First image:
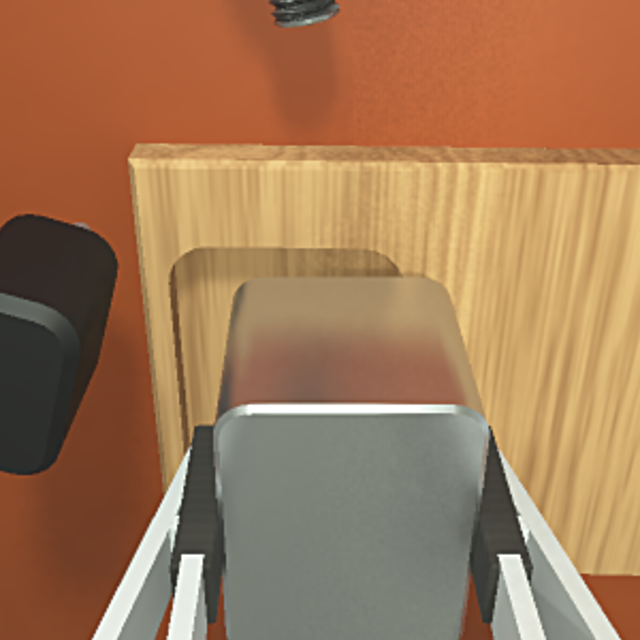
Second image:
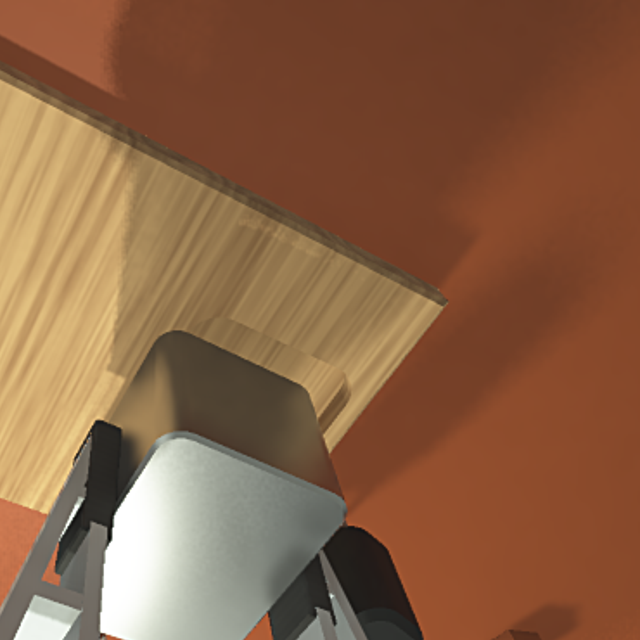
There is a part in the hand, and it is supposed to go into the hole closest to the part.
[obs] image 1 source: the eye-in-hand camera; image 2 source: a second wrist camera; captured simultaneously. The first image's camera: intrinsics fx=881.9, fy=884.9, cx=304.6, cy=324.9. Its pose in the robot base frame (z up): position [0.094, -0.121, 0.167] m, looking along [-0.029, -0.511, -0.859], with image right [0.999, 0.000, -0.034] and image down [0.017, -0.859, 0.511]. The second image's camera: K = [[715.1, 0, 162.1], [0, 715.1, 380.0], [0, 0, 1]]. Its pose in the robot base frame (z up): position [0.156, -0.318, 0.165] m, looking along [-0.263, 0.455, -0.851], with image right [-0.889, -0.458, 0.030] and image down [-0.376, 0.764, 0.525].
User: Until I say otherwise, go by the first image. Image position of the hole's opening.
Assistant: (287,376)
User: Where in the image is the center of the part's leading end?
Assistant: (339,396)
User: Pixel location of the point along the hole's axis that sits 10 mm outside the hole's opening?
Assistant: (284,404)
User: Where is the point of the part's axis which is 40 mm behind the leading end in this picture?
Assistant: (347,535)
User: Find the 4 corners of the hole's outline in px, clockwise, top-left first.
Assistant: (165,246), (406,249), (390,488), (186,484)
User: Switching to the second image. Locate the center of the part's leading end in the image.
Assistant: (188,442)
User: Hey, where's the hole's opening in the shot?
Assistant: (225,434)
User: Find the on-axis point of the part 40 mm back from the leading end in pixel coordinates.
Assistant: (194,555)
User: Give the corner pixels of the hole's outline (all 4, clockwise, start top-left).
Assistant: (203,306), (365,380), (243,538), (97,484)
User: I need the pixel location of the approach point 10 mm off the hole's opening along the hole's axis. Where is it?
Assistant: (229,457)
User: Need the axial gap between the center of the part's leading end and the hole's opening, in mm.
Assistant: 8.6 mm
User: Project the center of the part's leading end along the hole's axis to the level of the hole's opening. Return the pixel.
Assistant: (186,423)
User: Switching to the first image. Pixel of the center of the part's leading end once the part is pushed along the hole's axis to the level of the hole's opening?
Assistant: (339,373)
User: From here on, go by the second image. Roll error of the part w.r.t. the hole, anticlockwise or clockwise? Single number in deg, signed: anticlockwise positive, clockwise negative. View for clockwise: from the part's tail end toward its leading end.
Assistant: 0
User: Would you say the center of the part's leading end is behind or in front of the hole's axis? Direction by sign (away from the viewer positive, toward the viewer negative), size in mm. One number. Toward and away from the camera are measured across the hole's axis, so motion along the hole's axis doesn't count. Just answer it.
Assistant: -5.5
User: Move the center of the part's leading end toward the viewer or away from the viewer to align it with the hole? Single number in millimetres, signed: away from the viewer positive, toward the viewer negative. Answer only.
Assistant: 5.5
